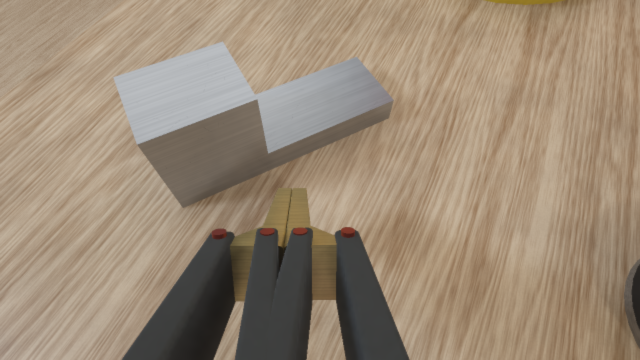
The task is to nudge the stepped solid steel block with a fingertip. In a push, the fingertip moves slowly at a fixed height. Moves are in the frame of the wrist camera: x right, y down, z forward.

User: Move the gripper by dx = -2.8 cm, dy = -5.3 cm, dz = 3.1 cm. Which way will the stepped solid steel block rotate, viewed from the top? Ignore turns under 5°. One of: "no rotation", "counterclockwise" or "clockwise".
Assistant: counterclockwise
